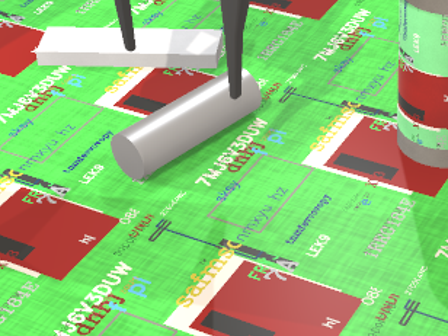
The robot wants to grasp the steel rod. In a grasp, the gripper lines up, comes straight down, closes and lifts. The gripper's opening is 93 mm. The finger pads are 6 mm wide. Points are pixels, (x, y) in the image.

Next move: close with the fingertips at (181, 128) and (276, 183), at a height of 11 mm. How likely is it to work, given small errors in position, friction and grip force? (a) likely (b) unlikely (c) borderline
b
